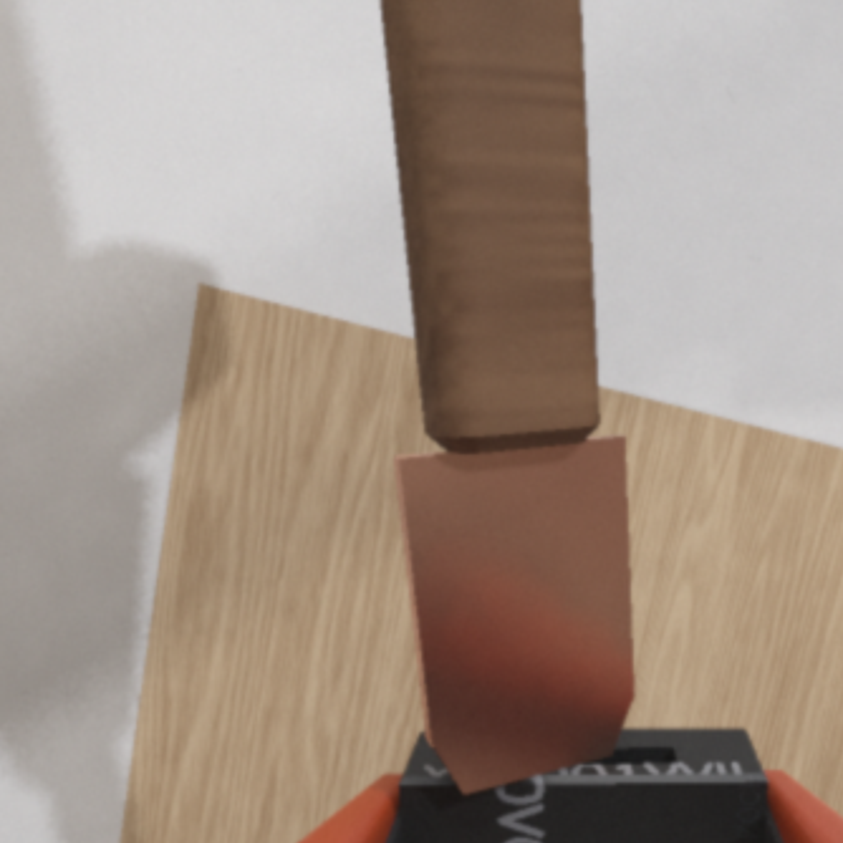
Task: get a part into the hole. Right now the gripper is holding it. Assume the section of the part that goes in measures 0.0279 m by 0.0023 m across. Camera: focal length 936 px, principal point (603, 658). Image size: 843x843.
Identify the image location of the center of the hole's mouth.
(562, 756)

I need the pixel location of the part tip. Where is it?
(538, 772)

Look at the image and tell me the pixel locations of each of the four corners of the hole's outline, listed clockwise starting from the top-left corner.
(450, 749), (673, 747), (677, 763), (445, 765)

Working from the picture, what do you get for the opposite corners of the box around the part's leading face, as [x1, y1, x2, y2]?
[460, 752, 611, 794]

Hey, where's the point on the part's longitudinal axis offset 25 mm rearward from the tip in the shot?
(525, 585)

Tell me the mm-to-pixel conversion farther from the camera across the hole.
3.1

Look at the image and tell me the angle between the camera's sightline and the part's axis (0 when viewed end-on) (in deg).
64

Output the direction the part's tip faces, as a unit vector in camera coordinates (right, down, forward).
[0.04, 0.95, 0.32]

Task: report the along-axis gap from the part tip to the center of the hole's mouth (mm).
0.5

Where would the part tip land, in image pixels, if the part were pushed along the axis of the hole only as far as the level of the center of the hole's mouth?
(538, 776)

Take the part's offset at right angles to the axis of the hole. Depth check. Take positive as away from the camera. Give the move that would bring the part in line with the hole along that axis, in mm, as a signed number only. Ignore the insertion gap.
+5.9

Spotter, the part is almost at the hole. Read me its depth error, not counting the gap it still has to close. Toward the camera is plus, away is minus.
+5.9 mm

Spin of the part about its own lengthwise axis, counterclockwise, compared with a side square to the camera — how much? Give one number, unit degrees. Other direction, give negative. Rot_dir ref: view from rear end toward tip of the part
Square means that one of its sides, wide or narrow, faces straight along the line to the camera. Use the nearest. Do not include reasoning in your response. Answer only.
22

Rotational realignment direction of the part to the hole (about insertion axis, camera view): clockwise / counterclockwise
clockwise

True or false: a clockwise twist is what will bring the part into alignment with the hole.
True

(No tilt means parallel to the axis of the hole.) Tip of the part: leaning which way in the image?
Right

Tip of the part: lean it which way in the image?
Left

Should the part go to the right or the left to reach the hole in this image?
The right

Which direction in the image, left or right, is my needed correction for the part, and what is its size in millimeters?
Right, 3.2 mm

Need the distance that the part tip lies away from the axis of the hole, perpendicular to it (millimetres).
6.7
